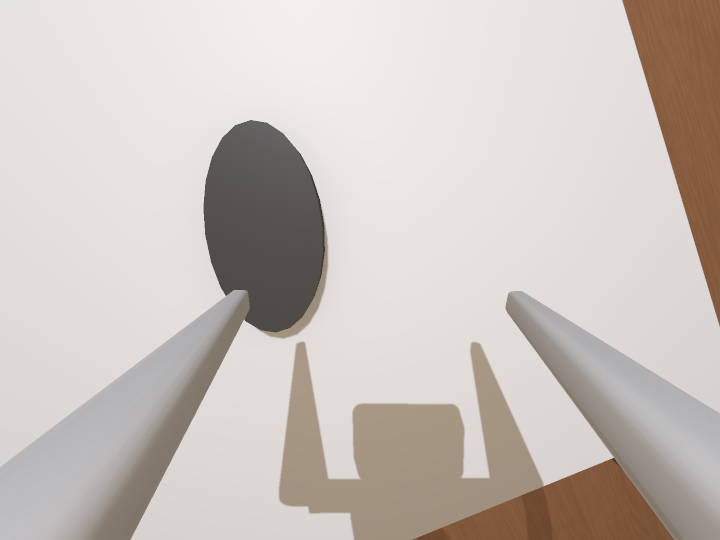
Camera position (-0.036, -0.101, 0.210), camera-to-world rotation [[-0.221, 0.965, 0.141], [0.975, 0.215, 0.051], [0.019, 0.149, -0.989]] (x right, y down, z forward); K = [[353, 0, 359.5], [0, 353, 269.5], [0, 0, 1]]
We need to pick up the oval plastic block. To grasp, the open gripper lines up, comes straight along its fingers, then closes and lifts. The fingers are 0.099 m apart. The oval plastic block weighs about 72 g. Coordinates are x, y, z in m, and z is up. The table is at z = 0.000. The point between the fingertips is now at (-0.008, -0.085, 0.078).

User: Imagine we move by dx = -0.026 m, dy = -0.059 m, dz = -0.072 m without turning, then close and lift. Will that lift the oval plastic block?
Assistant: Yes

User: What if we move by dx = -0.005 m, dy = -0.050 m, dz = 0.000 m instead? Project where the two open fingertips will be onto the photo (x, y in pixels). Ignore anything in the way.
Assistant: (117, 259) and (383, 261)

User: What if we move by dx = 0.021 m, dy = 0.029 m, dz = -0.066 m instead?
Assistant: (325, 318) and (494, 318)

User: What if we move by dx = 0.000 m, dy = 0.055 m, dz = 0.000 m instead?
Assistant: (390, 329) and (640, 330)

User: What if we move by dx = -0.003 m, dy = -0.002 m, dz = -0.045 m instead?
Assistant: (272, 271) and (466, 272)

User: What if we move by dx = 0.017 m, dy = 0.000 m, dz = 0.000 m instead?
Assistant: (241, 341) and (494, 341)

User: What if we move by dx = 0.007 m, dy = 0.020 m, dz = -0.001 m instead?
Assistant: (298, 326) and (550, 327)

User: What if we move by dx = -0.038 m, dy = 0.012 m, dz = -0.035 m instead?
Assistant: (310, 208) and (521, 210)

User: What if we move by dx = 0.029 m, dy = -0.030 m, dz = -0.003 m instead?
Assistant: (162, 351) and (410, 352)
